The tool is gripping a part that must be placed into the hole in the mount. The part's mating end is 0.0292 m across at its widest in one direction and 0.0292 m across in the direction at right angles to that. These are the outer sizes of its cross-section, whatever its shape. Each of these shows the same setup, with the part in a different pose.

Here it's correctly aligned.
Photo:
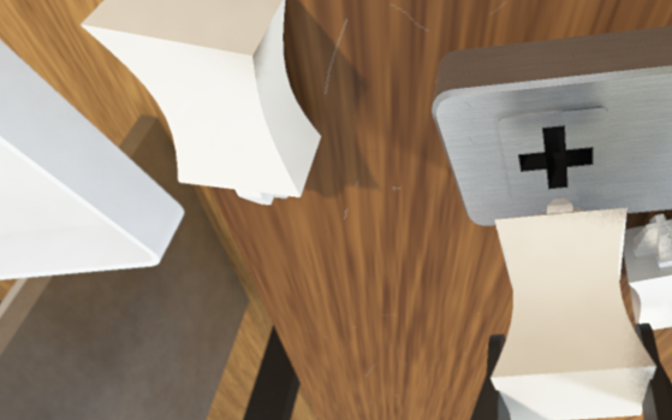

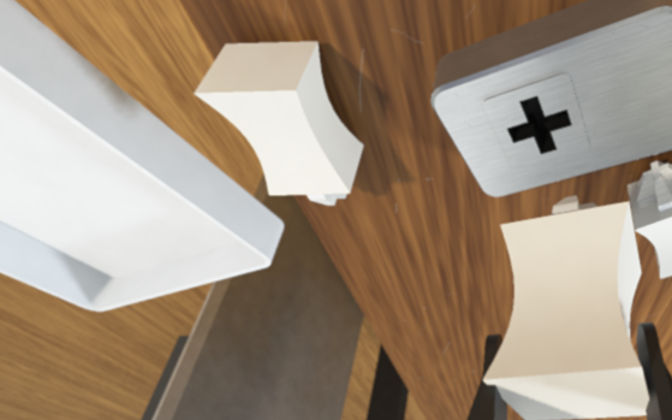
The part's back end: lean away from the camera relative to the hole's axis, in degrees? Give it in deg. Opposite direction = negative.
+0.7
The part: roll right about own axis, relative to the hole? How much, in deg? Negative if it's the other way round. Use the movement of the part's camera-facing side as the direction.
+2.0
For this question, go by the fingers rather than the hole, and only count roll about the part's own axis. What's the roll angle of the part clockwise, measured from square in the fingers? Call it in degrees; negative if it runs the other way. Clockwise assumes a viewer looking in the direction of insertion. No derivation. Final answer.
-11.5
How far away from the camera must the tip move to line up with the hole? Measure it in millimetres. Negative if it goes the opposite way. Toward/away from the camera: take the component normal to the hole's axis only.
+13.5
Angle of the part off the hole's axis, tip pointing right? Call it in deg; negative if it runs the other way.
+3.2
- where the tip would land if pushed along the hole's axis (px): (567, 97)

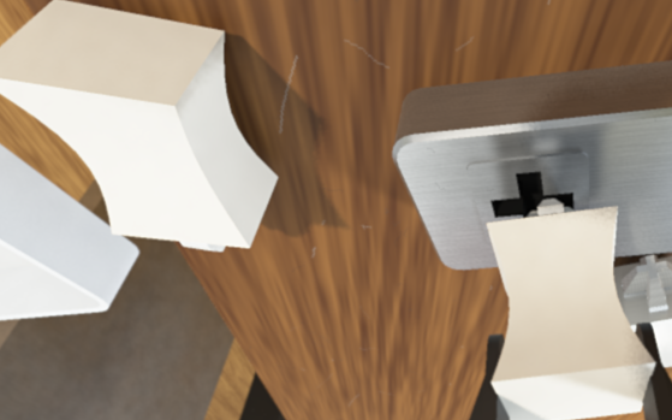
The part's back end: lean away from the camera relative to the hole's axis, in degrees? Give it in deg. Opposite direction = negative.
+0.6
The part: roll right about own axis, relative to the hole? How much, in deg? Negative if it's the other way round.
0.0
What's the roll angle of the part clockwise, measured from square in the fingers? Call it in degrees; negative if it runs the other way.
0.0
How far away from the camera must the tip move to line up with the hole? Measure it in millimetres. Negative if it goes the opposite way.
-2.5
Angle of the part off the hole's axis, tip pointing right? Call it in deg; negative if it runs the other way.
-3.0
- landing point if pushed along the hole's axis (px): (550, 209)

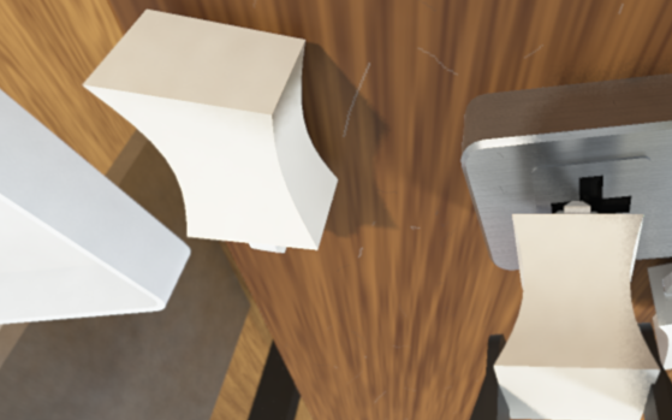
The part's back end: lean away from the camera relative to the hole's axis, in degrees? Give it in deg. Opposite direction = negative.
-2.6
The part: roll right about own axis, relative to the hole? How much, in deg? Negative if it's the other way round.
+2.8
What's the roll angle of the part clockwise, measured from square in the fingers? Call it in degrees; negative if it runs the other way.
+2.8
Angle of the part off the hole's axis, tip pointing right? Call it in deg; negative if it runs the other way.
+4.5
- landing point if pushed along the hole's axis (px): (575, 208)

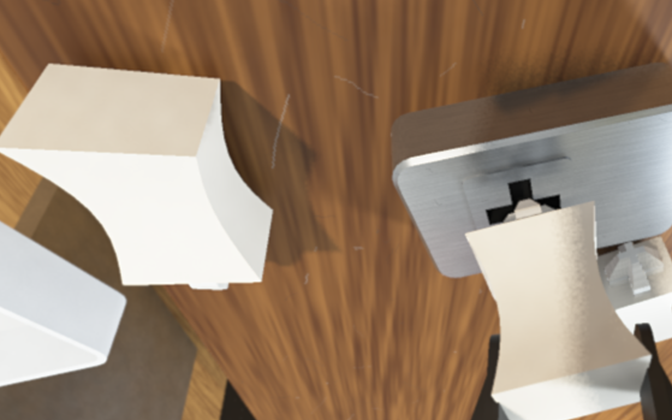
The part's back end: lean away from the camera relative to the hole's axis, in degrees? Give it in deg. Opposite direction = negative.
+1.3
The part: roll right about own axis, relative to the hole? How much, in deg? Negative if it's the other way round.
-2.7
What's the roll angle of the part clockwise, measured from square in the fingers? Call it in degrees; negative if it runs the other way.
-2.5
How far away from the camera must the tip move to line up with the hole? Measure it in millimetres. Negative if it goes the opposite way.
+9.2
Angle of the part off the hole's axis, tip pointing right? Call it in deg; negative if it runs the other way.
-0.7
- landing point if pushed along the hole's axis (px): (522, 191)

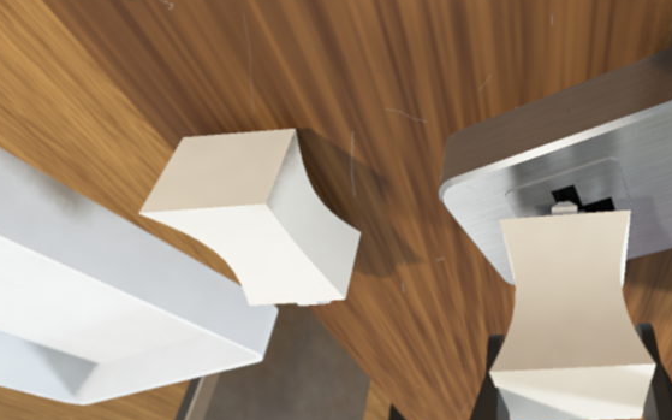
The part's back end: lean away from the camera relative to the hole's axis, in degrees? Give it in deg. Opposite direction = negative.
-2.6
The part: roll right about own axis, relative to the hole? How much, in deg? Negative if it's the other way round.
+16.2
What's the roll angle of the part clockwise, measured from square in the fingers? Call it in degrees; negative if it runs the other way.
0.0
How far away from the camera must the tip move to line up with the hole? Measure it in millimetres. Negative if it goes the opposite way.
+1.2
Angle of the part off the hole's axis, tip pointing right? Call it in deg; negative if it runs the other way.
+1.1
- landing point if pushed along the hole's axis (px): (565, 215)

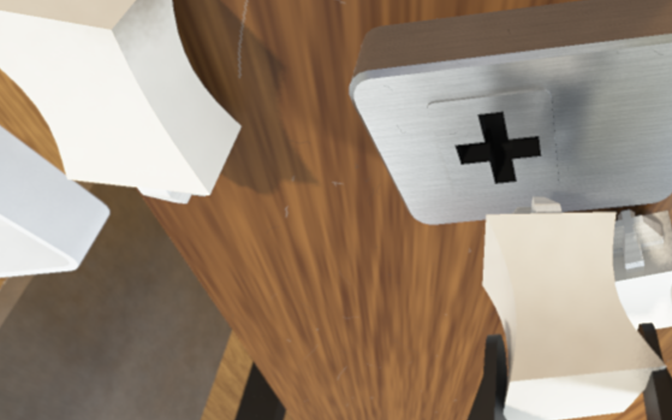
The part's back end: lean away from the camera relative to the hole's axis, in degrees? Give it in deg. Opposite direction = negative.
+0.8
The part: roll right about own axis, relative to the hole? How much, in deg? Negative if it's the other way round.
+14.1
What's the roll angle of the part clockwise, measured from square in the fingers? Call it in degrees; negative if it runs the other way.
+13.8
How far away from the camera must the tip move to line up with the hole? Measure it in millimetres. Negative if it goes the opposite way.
-12.0
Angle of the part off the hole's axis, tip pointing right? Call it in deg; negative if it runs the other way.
-7.4
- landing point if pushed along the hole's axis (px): (534, 177)

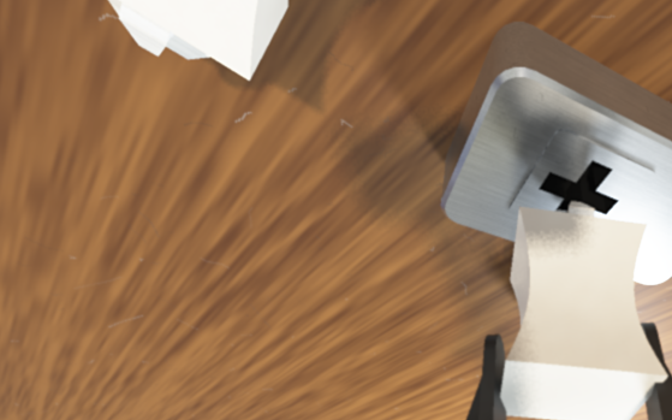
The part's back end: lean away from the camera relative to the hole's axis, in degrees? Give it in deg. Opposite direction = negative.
-2.6
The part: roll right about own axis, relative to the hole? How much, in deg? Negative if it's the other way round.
-19.9
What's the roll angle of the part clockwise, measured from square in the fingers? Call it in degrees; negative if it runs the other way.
+13.4
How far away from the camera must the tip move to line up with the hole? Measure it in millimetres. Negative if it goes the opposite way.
-5.0
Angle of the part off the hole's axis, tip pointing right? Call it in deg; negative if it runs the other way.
+3.7
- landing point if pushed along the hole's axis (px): (571, 206)
